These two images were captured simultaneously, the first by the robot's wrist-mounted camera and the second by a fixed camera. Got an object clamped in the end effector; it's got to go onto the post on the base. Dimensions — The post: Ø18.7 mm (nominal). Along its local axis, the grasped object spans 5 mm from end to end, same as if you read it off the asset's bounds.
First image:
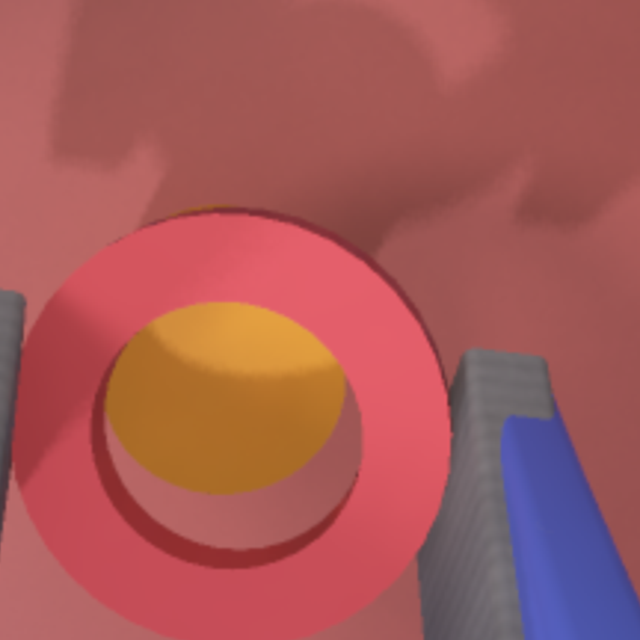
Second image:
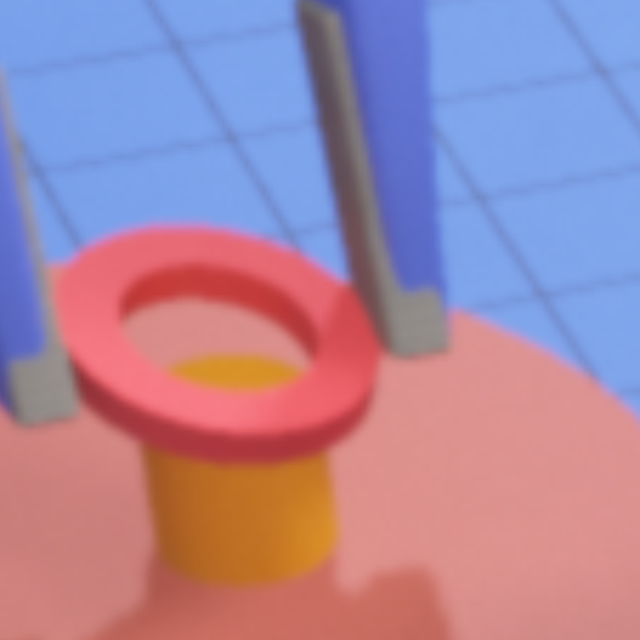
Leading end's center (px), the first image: (234, 422)
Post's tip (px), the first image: (224, 386)
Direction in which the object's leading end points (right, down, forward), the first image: [0.15, -0.26, 0.95]
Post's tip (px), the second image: (228, 403)
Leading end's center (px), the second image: (213, 363)
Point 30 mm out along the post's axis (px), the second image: (191, 147)
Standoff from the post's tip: 4.3 mm
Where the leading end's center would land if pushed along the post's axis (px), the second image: (218, 399)
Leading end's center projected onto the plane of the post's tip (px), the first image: (231, 399)

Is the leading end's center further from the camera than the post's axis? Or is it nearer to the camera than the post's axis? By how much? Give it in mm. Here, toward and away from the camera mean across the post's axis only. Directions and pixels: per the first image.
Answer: 1.2 mm further

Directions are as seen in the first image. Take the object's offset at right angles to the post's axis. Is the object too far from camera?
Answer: Yes

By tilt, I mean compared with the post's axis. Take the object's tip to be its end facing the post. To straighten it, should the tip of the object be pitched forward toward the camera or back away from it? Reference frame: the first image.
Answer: The tip should be pitched forward toward the camera.

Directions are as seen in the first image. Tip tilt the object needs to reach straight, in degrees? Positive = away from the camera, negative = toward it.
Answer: -12°

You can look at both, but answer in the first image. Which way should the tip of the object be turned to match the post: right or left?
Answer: Left

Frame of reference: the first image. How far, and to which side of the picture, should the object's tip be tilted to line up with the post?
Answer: 9° to the left
